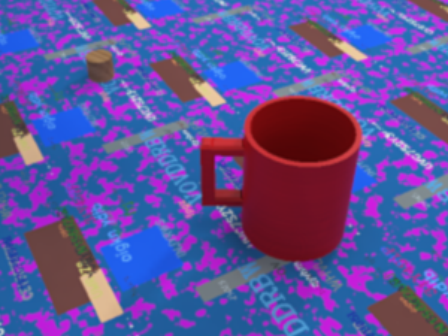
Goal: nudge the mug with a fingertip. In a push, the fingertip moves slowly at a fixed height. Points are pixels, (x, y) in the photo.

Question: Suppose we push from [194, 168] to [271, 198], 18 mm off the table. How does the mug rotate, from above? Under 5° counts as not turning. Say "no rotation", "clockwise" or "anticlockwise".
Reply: no rotation

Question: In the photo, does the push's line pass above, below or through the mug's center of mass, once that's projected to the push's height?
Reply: Through it

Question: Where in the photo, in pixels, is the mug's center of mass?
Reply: [287, 184]
